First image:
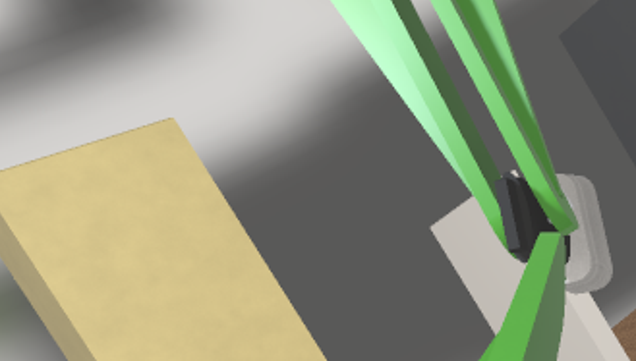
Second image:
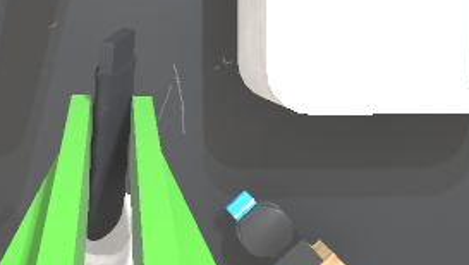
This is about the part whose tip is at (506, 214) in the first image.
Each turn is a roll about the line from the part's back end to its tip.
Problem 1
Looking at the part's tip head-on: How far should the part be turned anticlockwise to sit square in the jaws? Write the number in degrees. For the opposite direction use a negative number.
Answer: +16
